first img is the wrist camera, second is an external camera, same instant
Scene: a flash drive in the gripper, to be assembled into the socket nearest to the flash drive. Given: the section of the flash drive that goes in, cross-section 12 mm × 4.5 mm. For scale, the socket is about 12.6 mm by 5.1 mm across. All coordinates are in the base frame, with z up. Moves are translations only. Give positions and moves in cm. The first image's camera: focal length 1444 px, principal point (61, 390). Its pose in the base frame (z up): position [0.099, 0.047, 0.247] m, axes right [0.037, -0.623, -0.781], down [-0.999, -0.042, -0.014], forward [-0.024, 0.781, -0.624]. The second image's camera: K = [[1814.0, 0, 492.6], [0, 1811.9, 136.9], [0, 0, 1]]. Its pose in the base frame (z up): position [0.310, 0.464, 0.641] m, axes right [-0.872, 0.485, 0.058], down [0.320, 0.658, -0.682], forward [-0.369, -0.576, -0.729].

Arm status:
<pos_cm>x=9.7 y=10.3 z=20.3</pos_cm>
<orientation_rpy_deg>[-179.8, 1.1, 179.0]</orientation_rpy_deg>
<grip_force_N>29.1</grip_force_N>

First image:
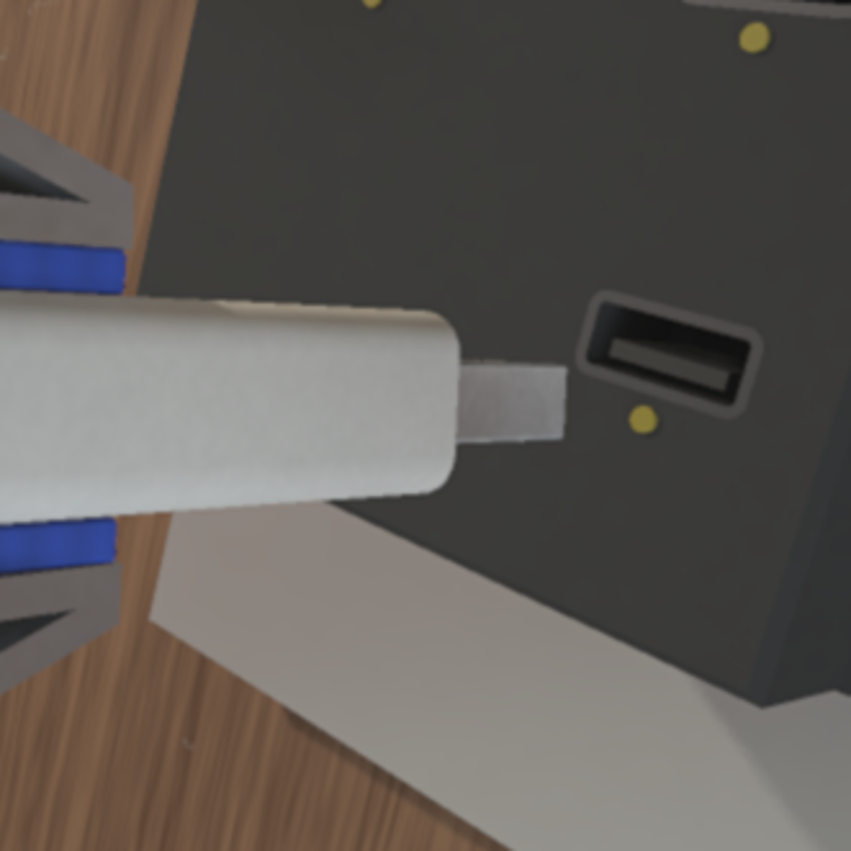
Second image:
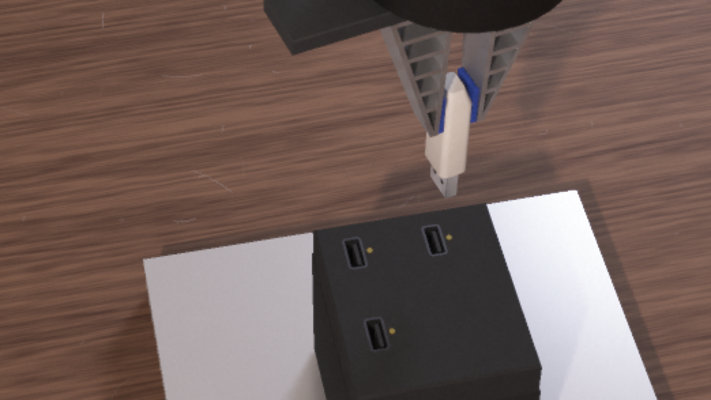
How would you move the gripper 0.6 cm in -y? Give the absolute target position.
x=9.7 y=9.7 z=20.3
